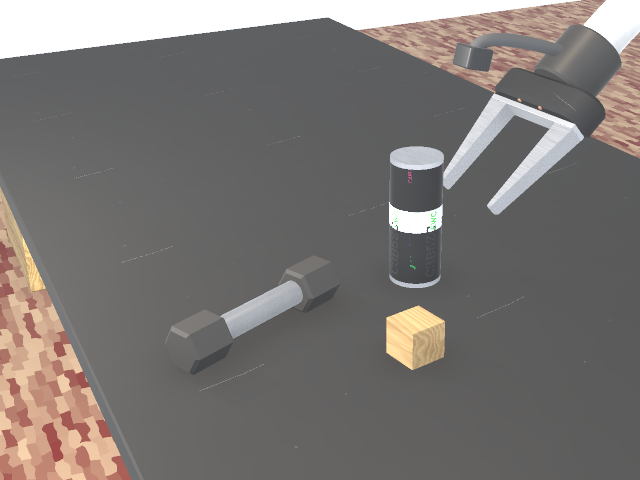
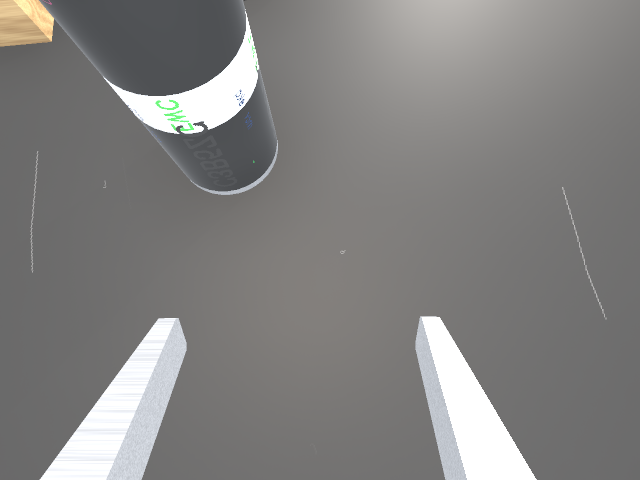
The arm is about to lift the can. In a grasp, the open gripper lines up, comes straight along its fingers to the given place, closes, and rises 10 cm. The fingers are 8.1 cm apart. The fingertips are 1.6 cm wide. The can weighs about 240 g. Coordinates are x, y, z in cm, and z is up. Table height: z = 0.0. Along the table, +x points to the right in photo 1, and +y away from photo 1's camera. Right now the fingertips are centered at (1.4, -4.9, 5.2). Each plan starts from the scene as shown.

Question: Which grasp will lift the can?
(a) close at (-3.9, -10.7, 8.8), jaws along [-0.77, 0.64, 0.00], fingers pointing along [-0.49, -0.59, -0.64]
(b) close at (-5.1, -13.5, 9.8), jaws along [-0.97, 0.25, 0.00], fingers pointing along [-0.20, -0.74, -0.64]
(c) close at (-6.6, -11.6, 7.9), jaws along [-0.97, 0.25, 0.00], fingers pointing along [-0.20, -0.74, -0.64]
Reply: (b)

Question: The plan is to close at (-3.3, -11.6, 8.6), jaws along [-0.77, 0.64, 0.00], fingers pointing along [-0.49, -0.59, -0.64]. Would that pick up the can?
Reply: No.

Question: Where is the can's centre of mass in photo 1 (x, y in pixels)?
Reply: (415, 217)

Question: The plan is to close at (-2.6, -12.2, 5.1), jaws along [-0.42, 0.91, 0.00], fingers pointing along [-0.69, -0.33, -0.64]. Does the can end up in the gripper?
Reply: No

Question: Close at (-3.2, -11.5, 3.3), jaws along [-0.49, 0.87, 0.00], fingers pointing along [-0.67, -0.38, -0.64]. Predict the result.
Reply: A finger catches its edge, and pushes it aside.

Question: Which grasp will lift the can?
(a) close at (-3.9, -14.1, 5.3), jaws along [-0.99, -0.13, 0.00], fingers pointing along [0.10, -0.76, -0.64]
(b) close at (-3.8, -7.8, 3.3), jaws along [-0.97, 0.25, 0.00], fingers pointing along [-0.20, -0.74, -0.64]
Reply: (a)
